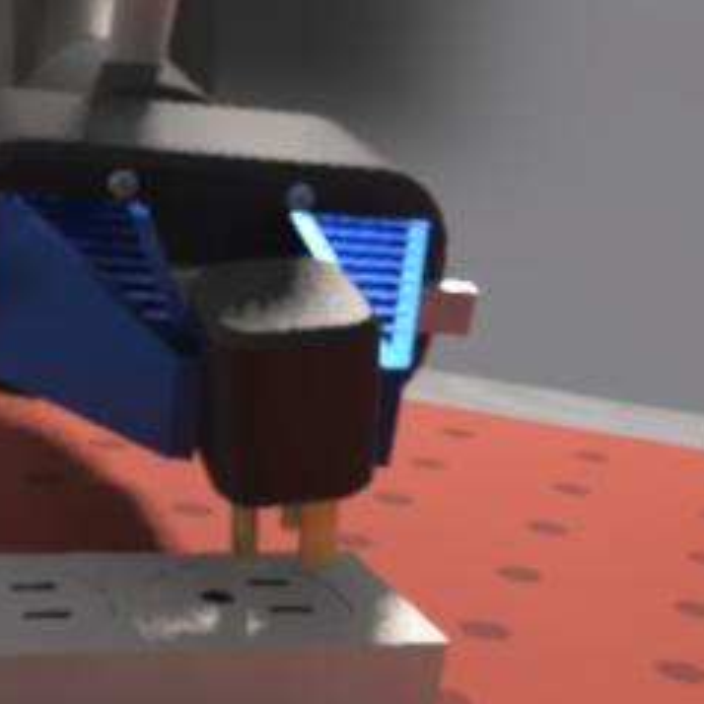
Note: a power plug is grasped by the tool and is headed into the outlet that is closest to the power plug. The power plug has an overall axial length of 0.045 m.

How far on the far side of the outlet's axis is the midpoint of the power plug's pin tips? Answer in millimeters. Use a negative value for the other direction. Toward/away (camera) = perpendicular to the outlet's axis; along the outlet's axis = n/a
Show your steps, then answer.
Tip at (278, 550), outlet at (250, 596)
Gap along the axis ≈ 7.2 mm
Pushed straight in, it lands at (274, 589)
Its miss has a component of 8.9 px away from the camera
Scale that way ≈ 2.02 px/mm
Offset = 8.9 / 2.02 = 4.4 mm
Answer: +4.4
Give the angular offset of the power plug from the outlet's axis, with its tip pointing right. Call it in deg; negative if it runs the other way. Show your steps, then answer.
Tip at (278, 550)
30 mm back along its center line: (281, 383)
If it were straight, that would be at (298, 372)
The difference has a component of 16.0 px left
At about 6.26 px/mm, that's 16.0 / 6.26 = 2.6 mm
Its back end leans asin(2.6 / 30) = 5° that way, so its tip points right
Answer: +5
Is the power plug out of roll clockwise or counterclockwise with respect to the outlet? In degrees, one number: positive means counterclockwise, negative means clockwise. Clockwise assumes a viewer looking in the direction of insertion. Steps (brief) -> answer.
Across its tip, its midline runs from (231, 555) to (324, 544)
Matched to the outlet, that would run from (232, 557) to (323, 542)
So it's rolled about 4° clockwise
Answer: -4
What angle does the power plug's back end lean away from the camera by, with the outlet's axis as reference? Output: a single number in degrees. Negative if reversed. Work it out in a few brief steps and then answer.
If it were straight, the power plug would be seen about 72° from end-on
It's seen about 60° from end-on
Its back end leans 72 - 60 = 12° toward the camera, so its tip points away from the camera
Answer: -12
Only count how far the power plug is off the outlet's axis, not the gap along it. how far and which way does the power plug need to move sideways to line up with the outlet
3.9 mm left
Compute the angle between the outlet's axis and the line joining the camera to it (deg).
70°
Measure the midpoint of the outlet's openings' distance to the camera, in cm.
26.0 cm
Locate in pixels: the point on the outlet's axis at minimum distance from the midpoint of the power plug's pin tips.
(254, 555)
